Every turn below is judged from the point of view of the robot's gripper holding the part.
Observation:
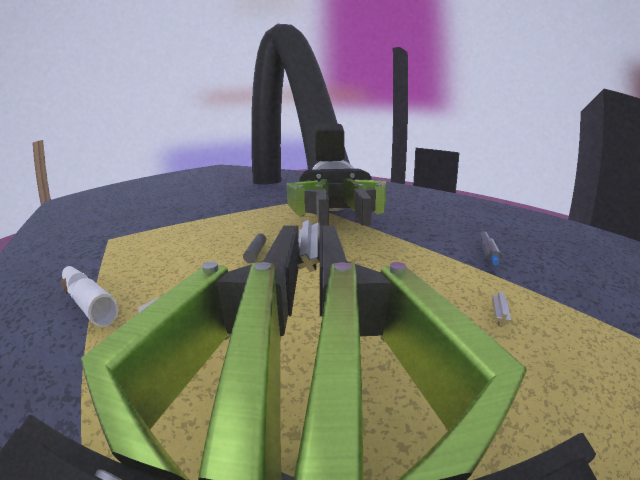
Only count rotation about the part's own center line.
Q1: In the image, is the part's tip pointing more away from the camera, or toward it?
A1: away
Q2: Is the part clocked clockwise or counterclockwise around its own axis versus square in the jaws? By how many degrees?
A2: counterclockwise, 24°
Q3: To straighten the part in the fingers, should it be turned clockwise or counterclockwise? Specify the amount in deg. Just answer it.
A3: clockwise, 24°
